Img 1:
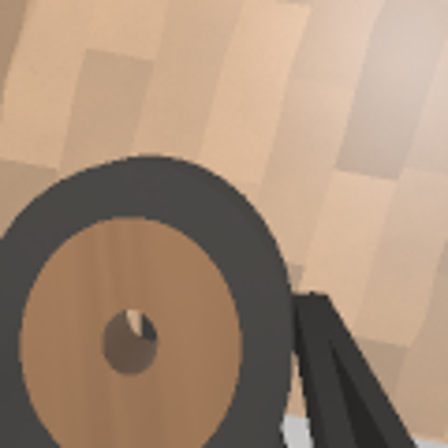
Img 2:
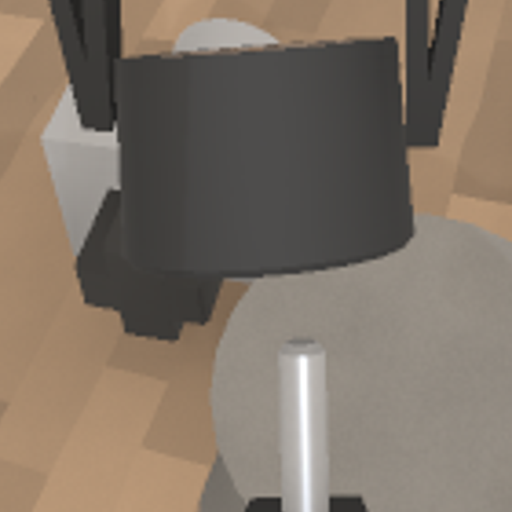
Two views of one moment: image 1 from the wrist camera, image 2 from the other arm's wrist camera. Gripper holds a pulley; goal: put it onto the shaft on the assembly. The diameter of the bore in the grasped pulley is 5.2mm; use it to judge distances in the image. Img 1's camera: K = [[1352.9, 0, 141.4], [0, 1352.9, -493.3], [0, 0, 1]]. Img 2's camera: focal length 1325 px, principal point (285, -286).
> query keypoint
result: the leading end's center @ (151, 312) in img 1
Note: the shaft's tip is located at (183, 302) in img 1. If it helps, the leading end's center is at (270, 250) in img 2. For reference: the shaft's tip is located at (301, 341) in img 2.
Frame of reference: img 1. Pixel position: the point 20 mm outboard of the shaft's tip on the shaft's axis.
(176, 326)
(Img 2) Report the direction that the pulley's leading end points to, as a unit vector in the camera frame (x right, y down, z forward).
[0.07, 0.97, -0.22]
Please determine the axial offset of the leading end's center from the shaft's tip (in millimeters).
9
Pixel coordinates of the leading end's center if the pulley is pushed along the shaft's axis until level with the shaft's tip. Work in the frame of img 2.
(271, 341)
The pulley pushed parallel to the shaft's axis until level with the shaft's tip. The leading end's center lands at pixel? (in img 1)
(156, 302)
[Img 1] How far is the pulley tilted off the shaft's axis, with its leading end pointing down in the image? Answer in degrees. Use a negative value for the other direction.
-0.6
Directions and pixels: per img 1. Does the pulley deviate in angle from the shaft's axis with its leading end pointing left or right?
right
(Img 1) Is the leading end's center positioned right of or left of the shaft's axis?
left
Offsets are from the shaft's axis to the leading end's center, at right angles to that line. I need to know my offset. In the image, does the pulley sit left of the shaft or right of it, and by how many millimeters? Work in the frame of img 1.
Left of it, 3 mm
